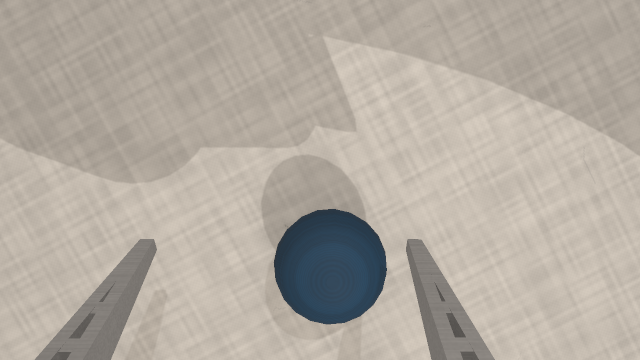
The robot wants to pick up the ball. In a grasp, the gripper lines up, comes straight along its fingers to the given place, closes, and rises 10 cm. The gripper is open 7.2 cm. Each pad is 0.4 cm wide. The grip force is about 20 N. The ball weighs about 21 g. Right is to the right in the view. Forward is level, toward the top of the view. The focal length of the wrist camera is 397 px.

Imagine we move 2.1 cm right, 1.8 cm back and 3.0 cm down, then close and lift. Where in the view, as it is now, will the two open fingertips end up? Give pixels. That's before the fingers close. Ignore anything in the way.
(246, 274) and (443, 274)

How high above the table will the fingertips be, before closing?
2.1 cm

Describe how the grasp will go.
It's held firmly, and lifts cleanly.

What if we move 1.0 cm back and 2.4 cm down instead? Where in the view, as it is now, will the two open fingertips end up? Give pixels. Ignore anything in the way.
(183, 256) and (390, 256)
